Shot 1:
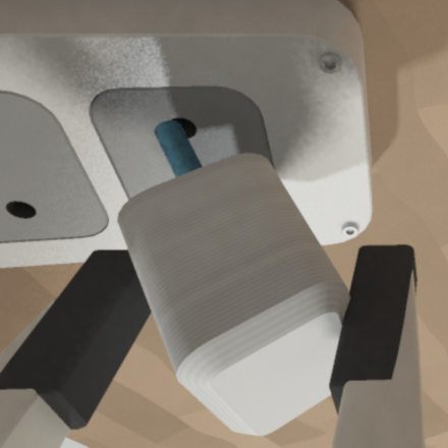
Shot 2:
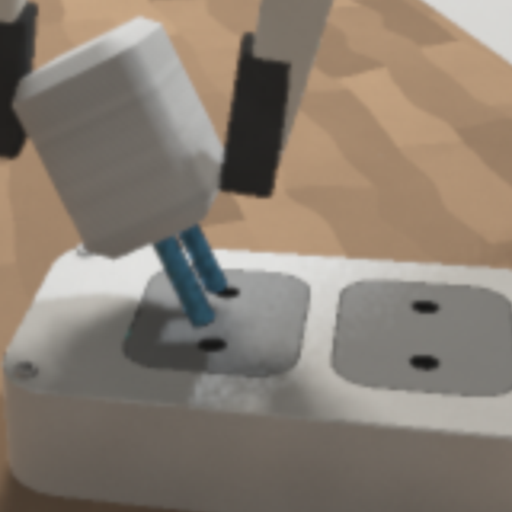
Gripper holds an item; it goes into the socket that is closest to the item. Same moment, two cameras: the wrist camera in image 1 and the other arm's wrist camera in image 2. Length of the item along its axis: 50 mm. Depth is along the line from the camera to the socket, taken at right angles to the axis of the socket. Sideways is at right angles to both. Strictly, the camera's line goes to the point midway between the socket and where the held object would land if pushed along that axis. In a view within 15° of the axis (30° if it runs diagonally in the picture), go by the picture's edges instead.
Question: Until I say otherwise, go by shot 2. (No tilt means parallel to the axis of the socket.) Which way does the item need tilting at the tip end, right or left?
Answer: Left
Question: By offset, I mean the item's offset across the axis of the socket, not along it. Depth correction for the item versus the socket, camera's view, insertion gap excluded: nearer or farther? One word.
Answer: farther
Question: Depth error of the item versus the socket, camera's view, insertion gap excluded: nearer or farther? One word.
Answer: nearer
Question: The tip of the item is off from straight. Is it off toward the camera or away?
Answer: toward
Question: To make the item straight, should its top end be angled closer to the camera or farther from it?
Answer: It should be angled closer to the camera.
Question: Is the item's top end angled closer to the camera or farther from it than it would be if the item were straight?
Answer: It's angled farther from the camera.
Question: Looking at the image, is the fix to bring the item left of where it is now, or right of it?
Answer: The fix is to bring it right.
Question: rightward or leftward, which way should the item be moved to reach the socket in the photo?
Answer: rightward
